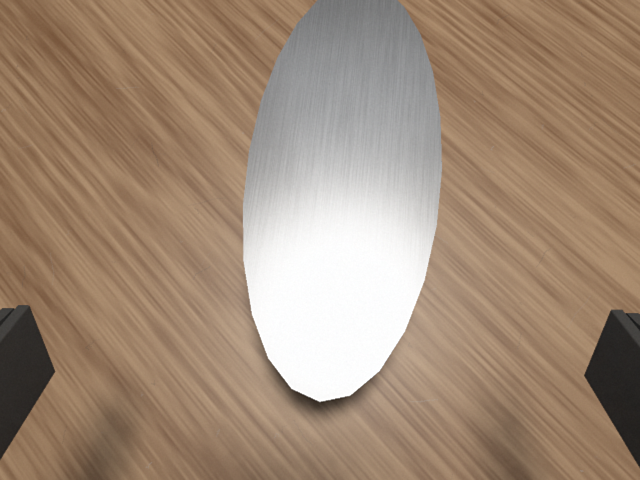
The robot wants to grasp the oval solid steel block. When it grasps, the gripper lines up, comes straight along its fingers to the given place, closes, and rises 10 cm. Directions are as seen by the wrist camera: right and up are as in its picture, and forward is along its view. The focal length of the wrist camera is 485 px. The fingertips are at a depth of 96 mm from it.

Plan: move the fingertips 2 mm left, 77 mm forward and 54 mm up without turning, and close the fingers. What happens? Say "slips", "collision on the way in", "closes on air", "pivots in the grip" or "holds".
holds

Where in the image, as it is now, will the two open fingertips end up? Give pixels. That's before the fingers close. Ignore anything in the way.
(160, 144) and (466, 146)

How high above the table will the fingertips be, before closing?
13 mm

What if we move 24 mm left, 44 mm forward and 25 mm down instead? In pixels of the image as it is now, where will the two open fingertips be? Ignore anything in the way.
(50, 394) and (426, 397)

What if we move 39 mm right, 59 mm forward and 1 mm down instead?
(270, 305) and (611, 307)

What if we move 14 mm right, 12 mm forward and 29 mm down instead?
(138, 456) and (628, 459)

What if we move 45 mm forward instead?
(132, 307) and (507, 310)

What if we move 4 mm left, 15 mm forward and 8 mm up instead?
(63, 289) and (540, 292)

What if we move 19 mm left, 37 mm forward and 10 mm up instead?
(50, 273) and (448, 276)

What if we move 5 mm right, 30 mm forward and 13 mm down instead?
(129, 364) and (548, 368)
